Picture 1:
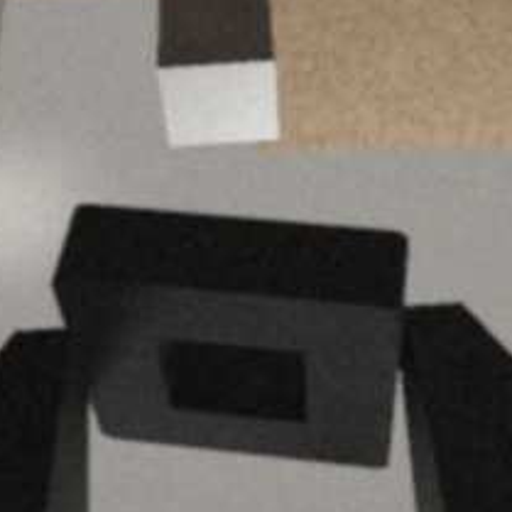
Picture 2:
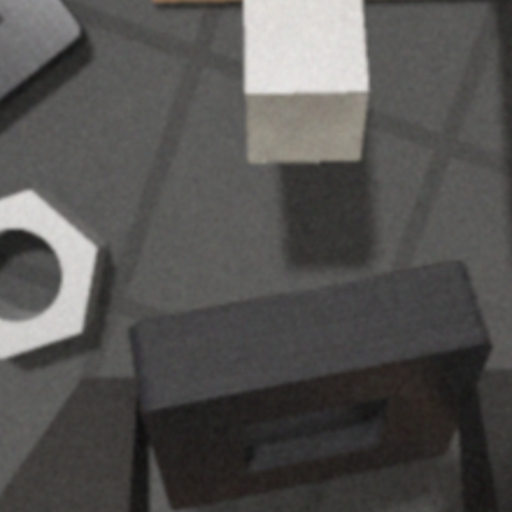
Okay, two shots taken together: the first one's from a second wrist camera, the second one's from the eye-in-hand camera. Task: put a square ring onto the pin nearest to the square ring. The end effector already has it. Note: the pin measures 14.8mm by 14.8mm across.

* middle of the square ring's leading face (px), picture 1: (247, 308)
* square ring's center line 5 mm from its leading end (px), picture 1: (240, 345)
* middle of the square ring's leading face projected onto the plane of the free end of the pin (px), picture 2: (287, 129)
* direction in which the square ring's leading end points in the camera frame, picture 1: [0.14, -0.78, 0.60]
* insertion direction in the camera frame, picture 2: [-0.02, -0.89, 0.45]
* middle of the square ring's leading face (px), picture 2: (295, 358)
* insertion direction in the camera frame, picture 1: [-0.04, -0.79, 0.61]
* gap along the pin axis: 31.8 mm
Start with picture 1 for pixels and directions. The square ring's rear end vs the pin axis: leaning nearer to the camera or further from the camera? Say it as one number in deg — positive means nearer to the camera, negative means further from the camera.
0
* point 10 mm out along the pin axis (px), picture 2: (308, 195)
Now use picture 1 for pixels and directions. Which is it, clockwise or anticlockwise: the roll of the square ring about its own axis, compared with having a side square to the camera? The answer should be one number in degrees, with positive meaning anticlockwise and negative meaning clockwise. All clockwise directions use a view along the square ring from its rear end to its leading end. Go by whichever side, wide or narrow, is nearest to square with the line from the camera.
9
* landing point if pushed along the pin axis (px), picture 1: (237, 103)
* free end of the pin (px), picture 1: (220, 105)
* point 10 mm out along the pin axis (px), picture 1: (222, 163)
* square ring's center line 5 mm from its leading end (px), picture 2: (305, 398)
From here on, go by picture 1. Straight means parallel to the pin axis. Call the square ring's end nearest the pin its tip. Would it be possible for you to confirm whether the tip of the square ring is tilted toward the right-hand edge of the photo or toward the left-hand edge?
It is tilted toward the right-hand edge.
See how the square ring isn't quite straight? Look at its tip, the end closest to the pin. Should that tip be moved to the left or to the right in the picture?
Left
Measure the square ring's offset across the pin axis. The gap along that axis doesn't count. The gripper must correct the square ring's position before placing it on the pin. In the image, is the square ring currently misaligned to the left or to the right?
To the right
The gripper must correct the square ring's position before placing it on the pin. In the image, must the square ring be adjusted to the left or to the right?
To the left
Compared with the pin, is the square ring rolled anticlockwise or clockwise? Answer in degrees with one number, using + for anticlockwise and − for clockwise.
0
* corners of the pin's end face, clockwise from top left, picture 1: (157, 69), (274, 61), (278, 138), (169, 146)
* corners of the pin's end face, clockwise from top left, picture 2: (245, 93), (368, 90), (359, 160), (248, 162)
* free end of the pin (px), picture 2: (305, 128)
